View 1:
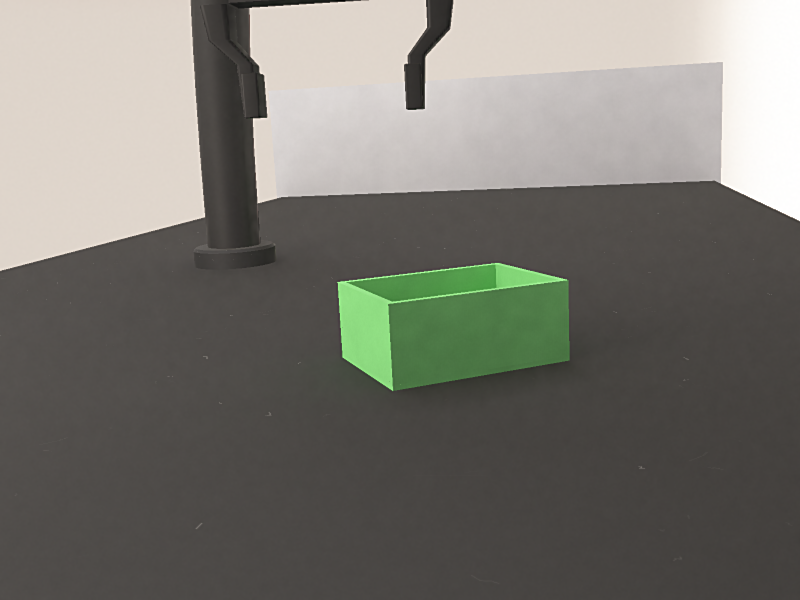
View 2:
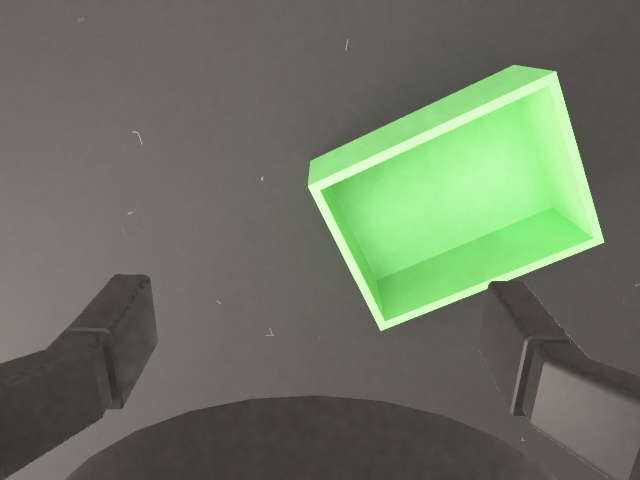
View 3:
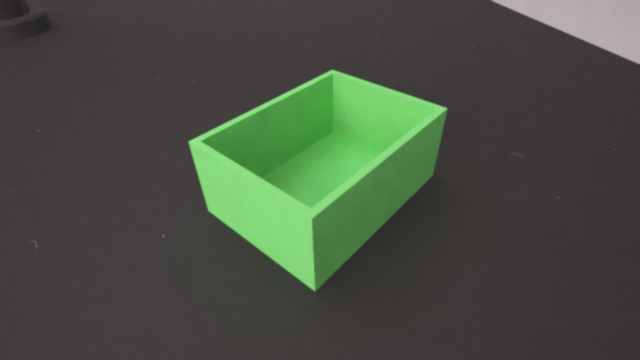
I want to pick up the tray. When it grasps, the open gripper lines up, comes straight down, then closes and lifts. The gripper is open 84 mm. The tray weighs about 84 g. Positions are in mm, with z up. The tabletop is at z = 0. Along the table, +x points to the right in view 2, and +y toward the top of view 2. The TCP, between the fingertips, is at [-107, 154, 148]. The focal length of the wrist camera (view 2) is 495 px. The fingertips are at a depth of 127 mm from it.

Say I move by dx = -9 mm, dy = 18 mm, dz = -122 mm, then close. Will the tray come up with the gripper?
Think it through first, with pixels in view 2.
Open fingertips: [212, 143] and [391, 146]
Their height above the table: 26 mm
Way in: a finger hits the tray at [419, 144].
Answer: No
